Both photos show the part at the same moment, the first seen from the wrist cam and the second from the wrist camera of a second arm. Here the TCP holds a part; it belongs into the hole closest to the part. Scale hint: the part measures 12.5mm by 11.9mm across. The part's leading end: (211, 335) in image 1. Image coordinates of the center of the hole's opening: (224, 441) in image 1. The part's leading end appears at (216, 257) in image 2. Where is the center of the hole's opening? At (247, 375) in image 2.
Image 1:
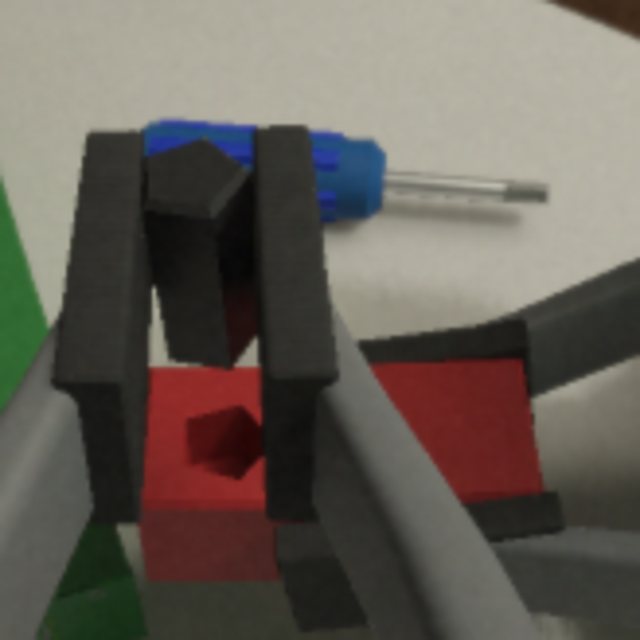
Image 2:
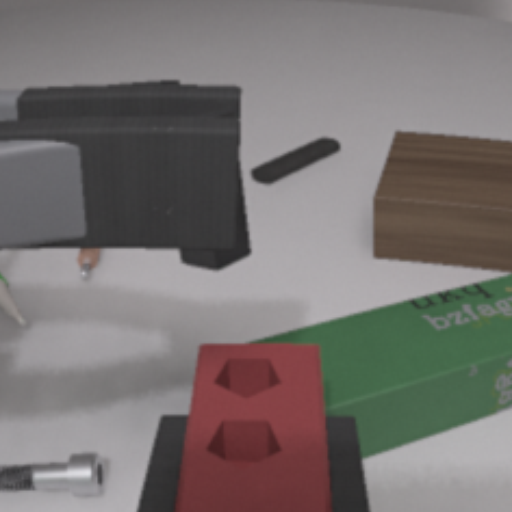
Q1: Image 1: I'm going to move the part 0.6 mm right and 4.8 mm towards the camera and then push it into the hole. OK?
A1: Not yet. That move goes the wrong way. Swing the part's rear end 5 degrees away from the camera, pivoting on its tip. Turn it 5 degrees clockwise, as seen from its rear end. Shift the part 0.6 mm right and 4.8 mm away from the camera. Then guide it straight in.
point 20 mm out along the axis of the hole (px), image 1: (217, 345)
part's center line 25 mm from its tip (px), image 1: (191, 191)
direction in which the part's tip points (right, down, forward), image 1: [0.06, 0.74, 0.67]
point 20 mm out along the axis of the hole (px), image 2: (245, 291)
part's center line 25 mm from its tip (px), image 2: (196, 124)
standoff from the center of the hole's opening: 27.1 mm
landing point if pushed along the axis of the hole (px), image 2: (223, 375)
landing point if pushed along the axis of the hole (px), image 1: (222, 469)
